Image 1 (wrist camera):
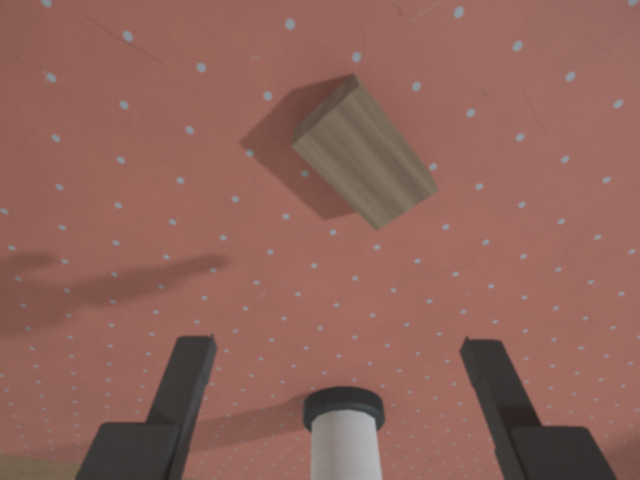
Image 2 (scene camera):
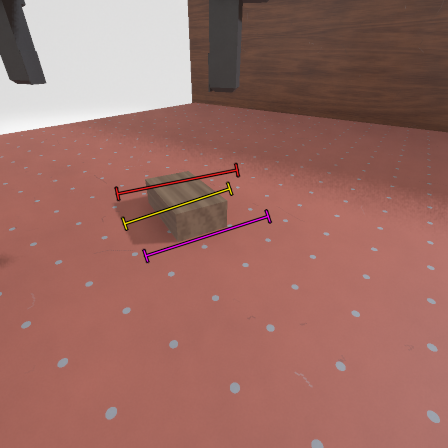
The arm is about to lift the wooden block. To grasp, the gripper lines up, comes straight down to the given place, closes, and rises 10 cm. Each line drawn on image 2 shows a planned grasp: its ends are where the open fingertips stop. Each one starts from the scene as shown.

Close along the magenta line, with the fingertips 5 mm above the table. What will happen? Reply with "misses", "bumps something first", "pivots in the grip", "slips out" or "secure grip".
misses

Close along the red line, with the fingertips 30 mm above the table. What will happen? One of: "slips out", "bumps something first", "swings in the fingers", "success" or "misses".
misses
